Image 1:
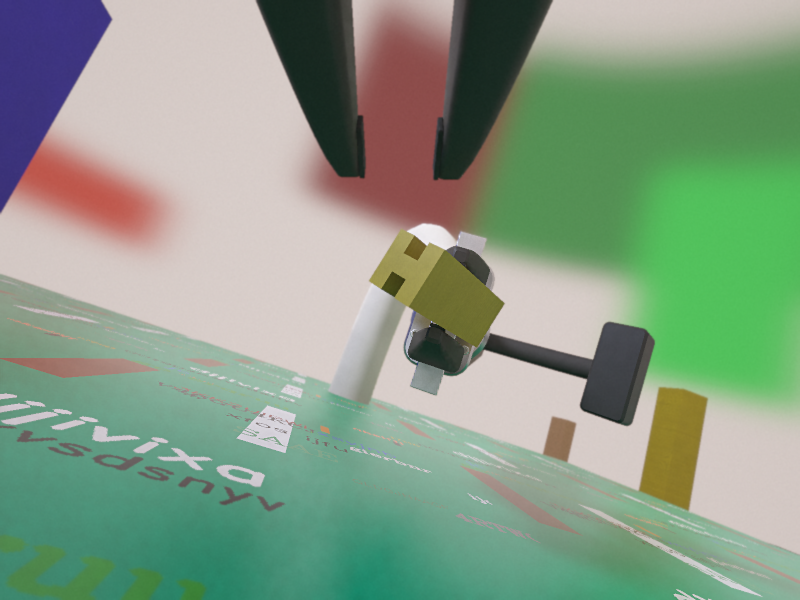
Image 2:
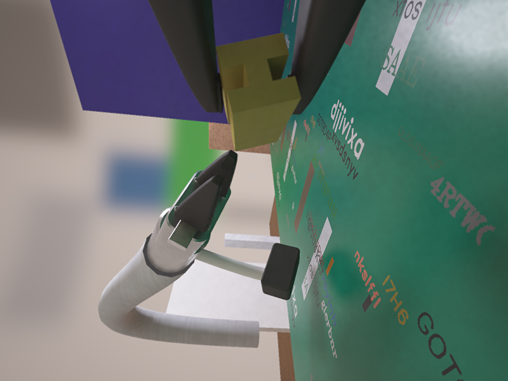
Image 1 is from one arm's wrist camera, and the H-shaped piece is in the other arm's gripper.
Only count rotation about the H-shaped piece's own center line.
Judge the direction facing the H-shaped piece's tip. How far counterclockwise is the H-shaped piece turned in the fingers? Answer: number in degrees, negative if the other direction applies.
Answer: -15

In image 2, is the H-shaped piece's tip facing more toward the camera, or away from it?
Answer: Away

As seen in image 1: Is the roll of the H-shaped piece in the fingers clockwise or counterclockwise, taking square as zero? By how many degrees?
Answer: Clockwise, 15°

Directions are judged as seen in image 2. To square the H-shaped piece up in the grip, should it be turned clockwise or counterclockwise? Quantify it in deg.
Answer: Clockwise, 15°
